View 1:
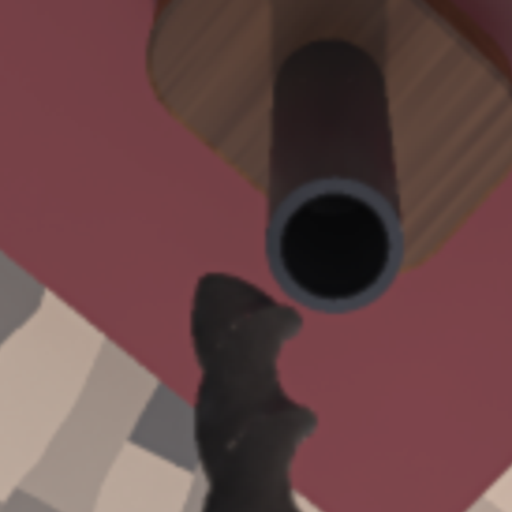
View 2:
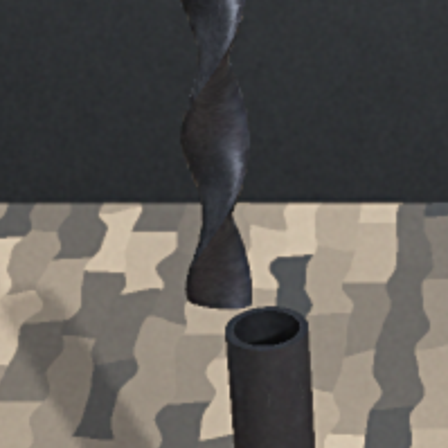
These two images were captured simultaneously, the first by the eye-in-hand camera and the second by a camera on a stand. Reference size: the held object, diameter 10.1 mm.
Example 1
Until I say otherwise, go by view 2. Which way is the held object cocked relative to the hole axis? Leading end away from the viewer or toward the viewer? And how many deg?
Toward, 1°
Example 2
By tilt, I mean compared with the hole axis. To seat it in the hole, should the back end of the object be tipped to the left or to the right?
left
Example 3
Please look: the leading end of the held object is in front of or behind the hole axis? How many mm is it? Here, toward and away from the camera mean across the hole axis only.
In front, 5.4 mm
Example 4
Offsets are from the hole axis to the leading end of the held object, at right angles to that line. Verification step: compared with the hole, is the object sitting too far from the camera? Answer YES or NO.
NO
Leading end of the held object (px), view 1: (245, 307)
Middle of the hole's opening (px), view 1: (334, 246)
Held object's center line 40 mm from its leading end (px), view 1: (260, 469)
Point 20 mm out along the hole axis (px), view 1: (337, 315)
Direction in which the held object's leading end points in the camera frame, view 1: [-0.06, -0.48, 0.88]
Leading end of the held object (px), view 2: (219, 301)
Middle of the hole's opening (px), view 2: (266, 328)
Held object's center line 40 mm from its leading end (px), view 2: (213, 59)
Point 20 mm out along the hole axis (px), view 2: (259, 216)
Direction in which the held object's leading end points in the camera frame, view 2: [-0.04, 0.90, 0.44]
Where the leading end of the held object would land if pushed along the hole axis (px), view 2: (222, 350)
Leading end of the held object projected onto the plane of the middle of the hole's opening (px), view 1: (247, 277)
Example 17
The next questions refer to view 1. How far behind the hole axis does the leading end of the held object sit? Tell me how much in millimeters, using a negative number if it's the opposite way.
+3.2
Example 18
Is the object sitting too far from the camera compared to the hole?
Yes
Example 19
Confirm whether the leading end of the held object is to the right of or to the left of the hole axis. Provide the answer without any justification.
Left
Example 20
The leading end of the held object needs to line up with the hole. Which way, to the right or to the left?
Right
